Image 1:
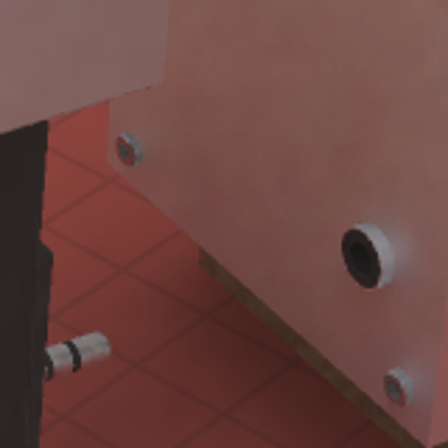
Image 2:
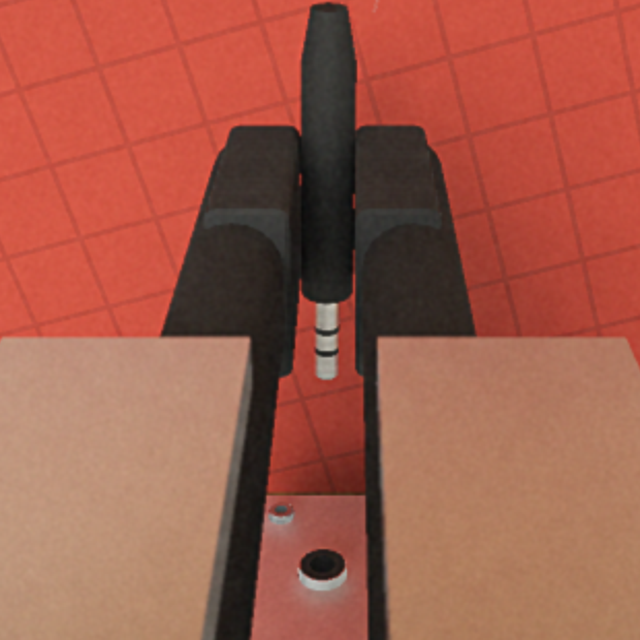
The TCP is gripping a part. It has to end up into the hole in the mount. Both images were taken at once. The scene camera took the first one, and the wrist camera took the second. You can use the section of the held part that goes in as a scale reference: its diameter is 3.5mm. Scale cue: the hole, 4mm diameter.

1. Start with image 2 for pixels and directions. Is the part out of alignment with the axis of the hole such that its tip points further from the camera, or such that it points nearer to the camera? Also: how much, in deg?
Further, 3°

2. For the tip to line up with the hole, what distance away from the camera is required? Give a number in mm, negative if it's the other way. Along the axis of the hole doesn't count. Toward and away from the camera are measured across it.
0.7

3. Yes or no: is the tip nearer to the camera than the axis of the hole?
Yes

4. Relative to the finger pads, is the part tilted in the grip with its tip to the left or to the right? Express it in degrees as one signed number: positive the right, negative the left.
-1
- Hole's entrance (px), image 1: (361, 258)
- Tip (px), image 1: (104, 345)
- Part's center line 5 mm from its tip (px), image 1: (66, 357)
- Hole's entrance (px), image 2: (322, 564)
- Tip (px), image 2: (326, 375)
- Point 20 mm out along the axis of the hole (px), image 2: (321, 458)
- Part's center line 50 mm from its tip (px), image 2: (328, 41)
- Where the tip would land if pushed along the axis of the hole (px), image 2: (328, 567)
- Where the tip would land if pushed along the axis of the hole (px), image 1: (356, 249)
